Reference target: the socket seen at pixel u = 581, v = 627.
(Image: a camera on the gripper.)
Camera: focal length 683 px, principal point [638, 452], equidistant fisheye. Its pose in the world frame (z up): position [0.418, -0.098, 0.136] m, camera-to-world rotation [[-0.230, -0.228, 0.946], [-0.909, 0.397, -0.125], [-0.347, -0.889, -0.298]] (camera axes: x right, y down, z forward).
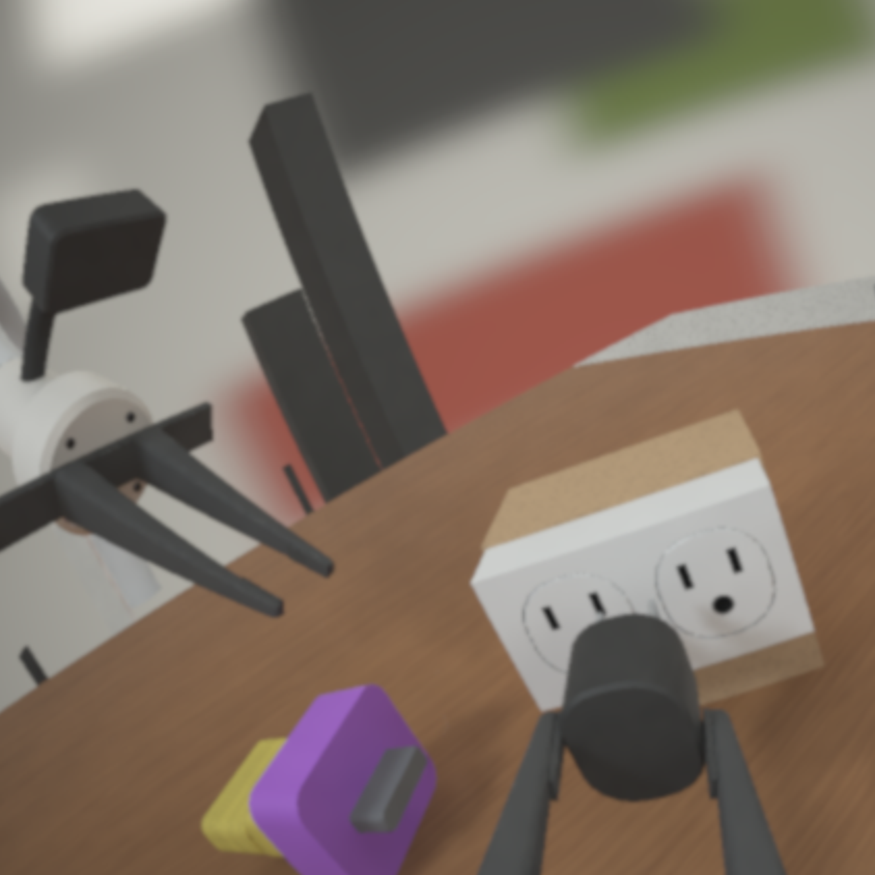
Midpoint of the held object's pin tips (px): [635, 633]
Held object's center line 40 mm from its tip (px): [633, 747]
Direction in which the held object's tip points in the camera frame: [0.01, -0.32, 0.95]

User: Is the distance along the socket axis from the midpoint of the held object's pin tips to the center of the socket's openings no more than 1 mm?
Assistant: No
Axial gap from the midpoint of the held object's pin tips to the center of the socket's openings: 9.3 mm
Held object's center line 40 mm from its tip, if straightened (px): [633, 747]
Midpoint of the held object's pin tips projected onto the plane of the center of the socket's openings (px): [636, 612]

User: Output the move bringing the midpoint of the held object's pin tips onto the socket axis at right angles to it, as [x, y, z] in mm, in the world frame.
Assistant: [3.7, 14.1, 0.4]

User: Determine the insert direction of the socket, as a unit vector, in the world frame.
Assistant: [0.97, -0.25, 0.00]

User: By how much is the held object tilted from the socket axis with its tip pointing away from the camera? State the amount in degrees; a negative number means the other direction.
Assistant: 0

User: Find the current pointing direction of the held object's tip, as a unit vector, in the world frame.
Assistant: [0.97, -0.25, 0.00]

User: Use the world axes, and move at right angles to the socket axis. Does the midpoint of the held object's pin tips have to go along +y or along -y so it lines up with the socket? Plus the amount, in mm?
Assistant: +y, 14.1 mm

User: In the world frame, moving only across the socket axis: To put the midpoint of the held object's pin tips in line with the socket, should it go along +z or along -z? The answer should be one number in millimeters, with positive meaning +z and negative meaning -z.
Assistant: 0.4

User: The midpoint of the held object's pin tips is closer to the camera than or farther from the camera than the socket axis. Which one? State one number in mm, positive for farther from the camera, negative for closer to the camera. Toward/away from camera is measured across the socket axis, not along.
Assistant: -5.9
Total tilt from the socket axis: 0°
